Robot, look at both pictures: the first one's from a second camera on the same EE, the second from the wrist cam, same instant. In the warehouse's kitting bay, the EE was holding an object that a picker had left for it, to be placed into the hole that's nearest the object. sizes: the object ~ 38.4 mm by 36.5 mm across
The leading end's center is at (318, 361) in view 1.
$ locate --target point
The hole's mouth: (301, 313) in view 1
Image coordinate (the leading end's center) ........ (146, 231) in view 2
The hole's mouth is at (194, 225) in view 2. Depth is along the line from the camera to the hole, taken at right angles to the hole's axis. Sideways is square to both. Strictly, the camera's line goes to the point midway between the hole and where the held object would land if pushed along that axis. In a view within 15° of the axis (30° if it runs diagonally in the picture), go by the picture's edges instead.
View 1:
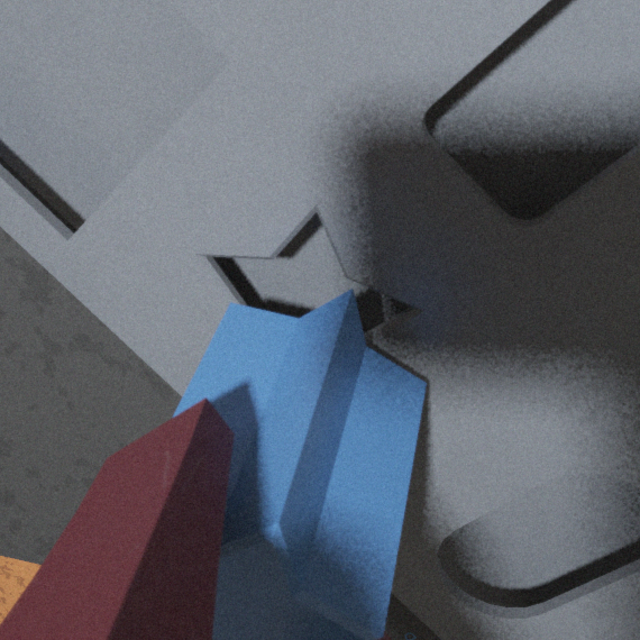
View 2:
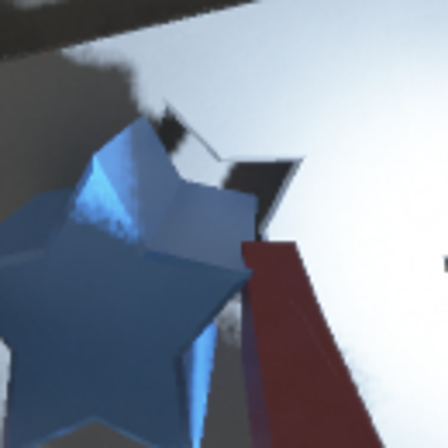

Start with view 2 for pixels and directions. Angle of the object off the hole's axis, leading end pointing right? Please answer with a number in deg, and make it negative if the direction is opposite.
7

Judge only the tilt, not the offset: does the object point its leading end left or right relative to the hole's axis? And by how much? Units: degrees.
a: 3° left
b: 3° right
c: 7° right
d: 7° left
c

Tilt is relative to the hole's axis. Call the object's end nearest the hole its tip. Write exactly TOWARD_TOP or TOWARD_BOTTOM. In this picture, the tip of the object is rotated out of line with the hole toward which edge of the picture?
TOWARD_BOTTOM

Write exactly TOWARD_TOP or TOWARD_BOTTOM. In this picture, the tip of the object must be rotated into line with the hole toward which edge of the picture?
TOWARD_TOP

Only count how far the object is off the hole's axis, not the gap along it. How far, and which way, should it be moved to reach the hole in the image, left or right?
8.4 mm right

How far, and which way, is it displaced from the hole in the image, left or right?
8.4 mm left

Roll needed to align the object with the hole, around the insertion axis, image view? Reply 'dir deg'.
ccw 13

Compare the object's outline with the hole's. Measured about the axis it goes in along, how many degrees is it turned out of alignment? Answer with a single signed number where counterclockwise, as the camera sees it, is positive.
-13 degrees
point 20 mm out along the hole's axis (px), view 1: (269, 375)
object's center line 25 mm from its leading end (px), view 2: (125, 269)
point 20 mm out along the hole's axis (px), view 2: (199, 259)
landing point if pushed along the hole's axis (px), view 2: (146, 224)
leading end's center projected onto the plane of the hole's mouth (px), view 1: (324, 349)
